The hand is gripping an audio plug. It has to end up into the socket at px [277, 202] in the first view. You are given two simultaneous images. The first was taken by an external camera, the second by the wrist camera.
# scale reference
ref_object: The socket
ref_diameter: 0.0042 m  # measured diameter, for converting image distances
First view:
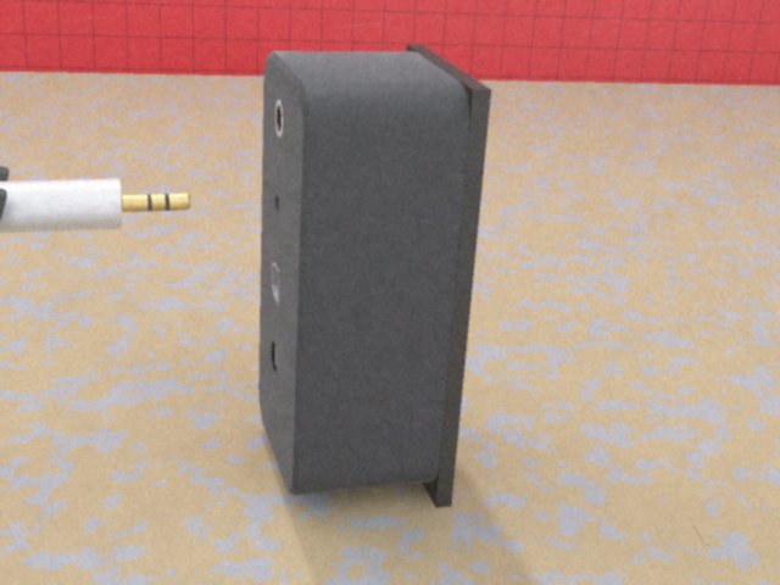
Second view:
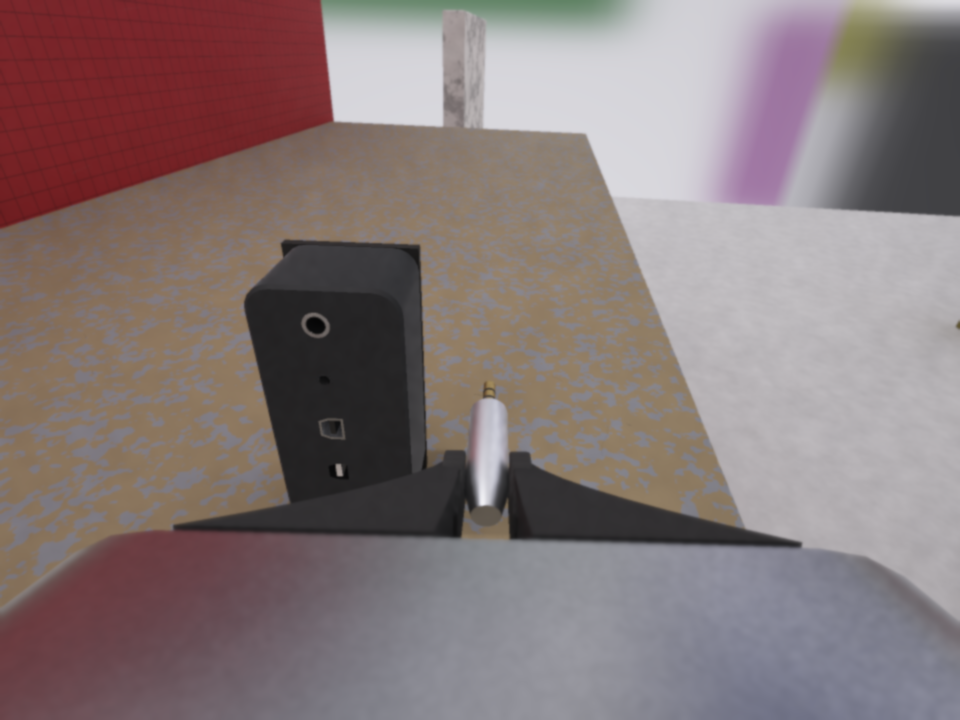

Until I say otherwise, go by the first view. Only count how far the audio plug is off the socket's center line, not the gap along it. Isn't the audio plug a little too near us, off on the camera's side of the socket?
Yes
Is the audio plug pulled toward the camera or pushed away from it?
pulled
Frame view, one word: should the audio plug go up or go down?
down
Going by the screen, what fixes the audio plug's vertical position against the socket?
Bring it lower
